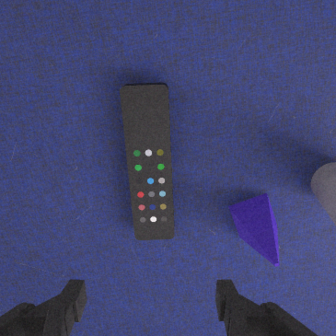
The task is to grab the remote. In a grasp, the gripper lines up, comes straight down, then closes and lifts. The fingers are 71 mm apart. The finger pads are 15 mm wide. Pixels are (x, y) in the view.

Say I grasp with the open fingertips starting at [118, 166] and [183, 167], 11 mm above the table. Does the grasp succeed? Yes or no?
Yes
